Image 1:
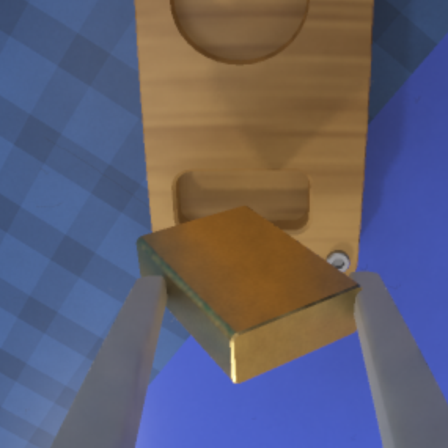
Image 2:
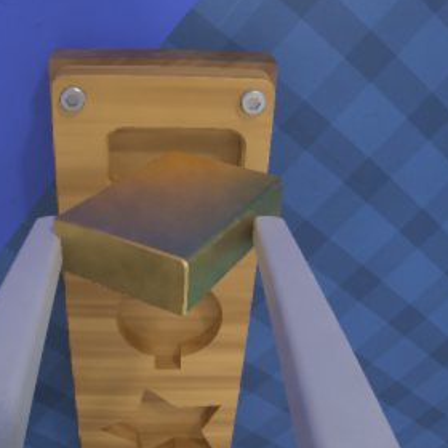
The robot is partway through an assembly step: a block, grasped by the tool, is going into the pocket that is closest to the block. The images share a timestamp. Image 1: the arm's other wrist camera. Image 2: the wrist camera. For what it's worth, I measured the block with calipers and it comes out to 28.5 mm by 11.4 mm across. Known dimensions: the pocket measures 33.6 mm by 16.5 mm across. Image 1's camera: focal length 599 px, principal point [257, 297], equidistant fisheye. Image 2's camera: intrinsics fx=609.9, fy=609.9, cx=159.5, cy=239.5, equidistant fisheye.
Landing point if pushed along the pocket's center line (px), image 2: [217, 154]
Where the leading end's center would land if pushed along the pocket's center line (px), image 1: [201, 211]
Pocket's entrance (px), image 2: [174, 161]
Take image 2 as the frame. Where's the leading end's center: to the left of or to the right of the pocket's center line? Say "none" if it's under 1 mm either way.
Right
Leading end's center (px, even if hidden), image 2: [223, 185]
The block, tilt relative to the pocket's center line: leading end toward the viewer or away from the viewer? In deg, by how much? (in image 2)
Away, 8°
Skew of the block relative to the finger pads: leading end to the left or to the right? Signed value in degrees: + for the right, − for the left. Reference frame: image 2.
33
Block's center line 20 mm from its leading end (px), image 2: [177, 219]
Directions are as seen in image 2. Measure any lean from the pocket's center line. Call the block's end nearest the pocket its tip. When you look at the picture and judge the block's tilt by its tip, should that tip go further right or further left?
The tip should go further left.
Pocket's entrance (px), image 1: [242, 202]
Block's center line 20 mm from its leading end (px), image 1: [240, 281]
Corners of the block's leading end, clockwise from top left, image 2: [171, 150], [282, 178], [278, 223], [170, 192]
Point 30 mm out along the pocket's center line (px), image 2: [177, 222]
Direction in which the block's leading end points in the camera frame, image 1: [-0.54, -0.47, 0.70]
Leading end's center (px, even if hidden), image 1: [195, 241]
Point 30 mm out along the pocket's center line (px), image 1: [239, 259]
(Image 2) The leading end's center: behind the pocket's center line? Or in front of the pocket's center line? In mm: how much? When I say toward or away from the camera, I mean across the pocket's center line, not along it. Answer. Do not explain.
In front, 0.4 mm
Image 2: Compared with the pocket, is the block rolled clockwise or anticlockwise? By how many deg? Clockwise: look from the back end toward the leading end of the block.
Anticlockwise, 1°
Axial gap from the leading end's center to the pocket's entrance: 17.2 mm
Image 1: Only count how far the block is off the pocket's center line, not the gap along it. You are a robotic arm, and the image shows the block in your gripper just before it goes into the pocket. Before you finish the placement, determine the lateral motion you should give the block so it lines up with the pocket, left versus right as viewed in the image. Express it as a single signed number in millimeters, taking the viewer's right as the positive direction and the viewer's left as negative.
+10.0 mm
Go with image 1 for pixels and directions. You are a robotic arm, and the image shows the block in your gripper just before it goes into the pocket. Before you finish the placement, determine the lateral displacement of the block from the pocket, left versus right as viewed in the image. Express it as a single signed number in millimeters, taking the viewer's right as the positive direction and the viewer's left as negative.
-10.0 mm
